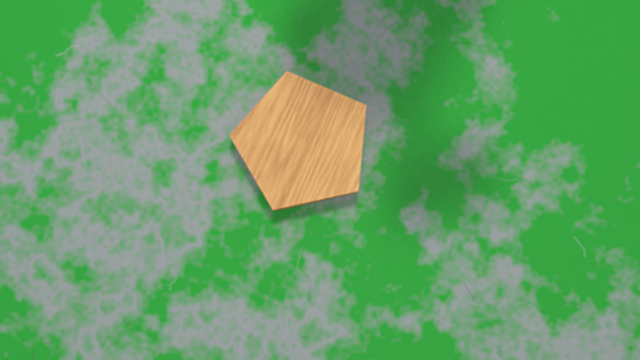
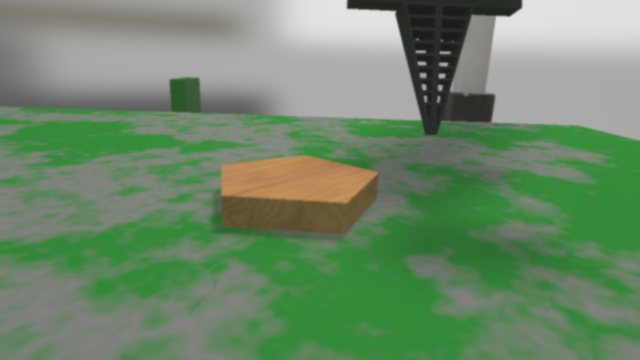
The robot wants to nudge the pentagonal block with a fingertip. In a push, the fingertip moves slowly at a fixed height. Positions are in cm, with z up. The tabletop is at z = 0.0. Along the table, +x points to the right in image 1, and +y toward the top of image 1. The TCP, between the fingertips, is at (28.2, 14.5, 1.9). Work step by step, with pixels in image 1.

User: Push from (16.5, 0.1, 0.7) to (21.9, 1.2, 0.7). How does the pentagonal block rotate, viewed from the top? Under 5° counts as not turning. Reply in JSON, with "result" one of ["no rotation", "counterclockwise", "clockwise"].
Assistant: Center of mass: (302, 143)
Path: (190, 215) to (289, 195)
Looking along the push, its line passes 2.7 cm right of the center of mass.
Pushing on the right turns it counterclockwise.
Answer: {"result": "counterclockwise"}
